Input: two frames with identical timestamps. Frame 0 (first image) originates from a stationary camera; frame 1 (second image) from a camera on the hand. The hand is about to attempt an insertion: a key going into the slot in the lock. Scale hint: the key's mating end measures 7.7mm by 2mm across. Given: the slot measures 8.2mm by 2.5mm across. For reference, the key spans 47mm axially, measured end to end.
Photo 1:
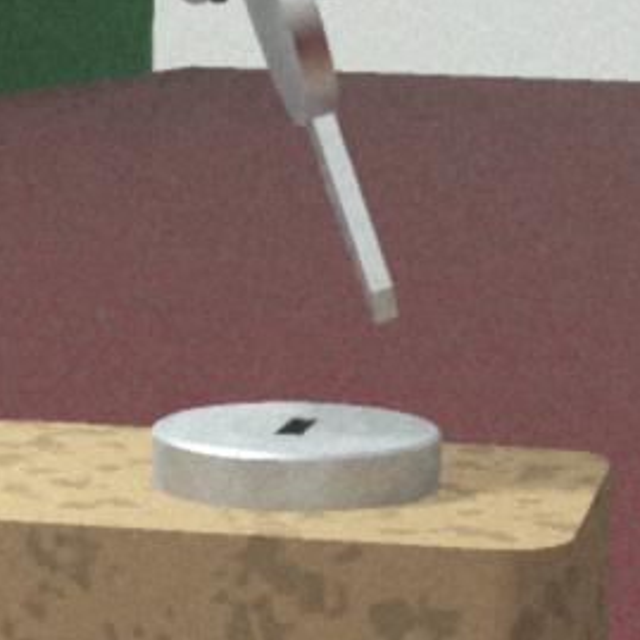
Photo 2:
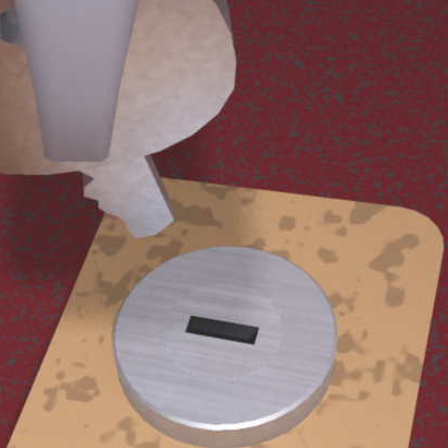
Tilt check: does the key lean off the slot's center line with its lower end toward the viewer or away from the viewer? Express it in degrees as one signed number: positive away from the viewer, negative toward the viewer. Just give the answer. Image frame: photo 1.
-4
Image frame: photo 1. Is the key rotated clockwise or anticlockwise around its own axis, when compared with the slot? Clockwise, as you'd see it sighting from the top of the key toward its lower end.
Anticlockwise
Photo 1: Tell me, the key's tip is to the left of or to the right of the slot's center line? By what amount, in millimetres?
Right, 8.1 mm
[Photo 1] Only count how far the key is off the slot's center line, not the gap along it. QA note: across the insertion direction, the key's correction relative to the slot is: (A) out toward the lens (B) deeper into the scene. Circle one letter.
A
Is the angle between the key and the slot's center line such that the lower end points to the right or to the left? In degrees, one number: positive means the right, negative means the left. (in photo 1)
20
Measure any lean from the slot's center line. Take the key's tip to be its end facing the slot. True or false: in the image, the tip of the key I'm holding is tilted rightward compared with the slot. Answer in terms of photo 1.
True
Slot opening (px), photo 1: (296, 427)
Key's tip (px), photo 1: (386, 319)
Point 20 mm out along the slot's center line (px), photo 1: (299, 205)
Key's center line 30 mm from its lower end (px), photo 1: (282, 12)
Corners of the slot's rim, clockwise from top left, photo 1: (273, 434), (292, 418), (319, 419), (301, 436)
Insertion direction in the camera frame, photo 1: [-0.01, 1.00, 0.08]
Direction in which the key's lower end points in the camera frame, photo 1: [0.32, 0.95, -0.01]
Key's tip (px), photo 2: (145, 228)
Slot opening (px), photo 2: (221, 330)
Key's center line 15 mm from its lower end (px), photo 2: (113, 171)
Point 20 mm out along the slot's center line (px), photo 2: (215, 212)
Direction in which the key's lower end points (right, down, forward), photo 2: [0.29, 0.19, 0.94]
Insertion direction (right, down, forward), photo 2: [0.18, 0.51, 0.84]
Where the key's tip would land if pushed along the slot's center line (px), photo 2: (152, 274)
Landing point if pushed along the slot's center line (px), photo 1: (385, 410)
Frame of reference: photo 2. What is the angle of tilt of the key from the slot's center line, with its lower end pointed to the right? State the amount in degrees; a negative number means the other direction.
7
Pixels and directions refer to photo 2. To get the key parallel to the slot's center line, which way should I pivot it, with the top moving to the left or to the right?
Right
